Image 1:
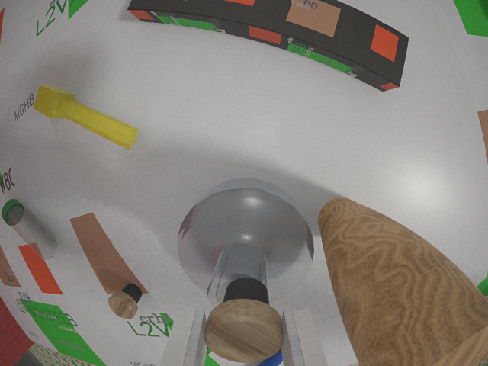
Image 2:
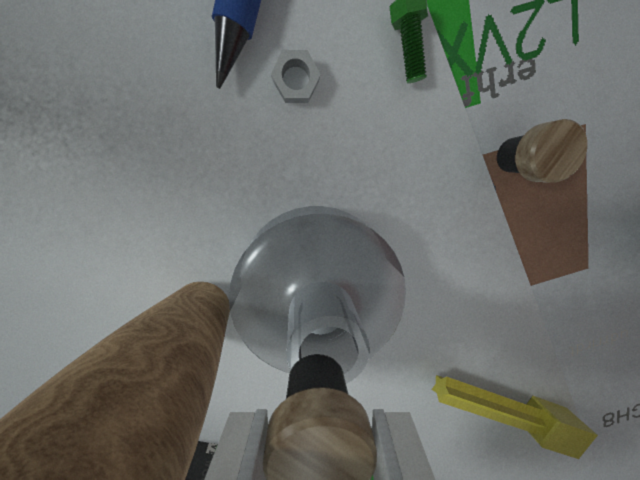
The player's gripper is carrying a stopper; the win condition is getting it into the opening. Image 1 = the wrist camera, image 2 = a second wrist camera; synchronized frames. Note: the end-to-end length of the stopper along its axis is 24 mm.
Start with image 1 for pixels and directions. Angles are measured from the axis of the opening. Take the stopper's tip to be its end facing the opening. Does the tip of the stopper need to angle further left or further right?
Further right

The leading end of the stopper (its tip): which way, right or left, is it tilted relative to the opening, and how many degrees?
Left, 2°

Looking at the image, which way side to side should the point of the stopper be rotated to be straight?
Right

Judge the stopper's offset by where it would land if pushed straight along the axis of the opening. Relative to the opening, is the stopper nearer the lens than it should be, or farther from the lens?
Nearer

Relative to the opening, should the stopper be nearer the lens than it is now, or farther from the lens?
Farther

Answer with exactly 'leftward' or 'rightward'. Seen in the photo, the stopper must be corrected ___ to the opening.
leftward
